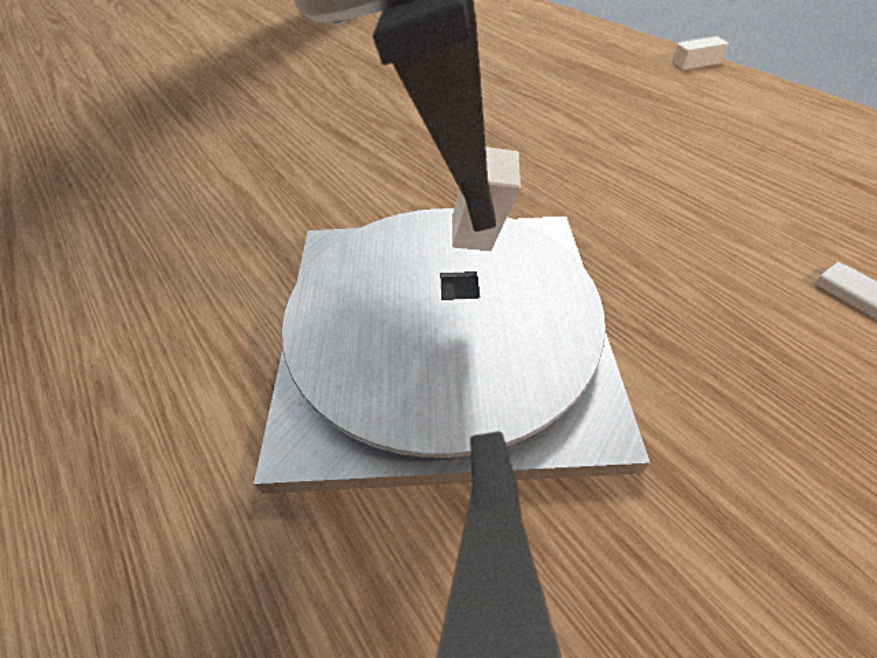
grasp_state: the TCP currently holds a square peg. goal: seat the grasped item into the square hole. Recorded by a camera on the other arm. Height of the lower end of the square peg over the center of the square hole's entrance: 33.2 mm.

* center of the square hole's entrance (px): [459, 285]
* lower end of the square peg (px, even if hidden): [471, 233]
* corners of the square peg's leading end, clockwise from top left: [453, 217], [488, 221], [489, 251], [453, 247]
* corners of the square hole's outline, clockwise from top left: [439, 273], [477, 271], [480, 298], [441, 300]
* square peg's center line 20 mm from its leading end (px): [483, 200]
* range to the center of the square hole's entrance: 21.5 cm
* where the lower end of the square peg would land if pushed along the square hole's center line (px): [470, 292]
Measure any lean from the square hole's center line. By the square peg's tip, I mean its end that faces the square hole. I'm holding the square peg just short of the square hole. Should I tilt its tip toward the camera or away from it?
Toward the camera.
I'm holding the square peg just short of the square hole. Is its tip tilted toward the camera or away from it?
Away from the camera.
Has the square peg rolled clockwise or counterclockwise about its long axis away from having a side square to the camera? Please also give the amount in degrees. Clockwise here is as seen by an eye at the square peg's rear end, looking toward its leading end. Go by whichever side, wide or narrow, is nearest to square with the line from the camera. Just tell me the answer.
17.1° counterclockwise
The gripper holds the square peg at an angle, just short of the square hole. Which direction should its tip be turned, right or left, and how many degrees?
Right, 11.6 degrees
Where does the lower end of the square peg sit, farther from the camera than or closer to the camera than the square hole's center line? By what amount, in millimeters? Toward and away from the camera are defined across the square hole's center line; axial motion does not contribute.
4.5 mm closer
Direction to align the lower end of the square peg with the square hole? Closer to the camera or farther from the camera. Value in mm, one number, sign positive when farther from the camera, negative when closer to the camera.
4.5
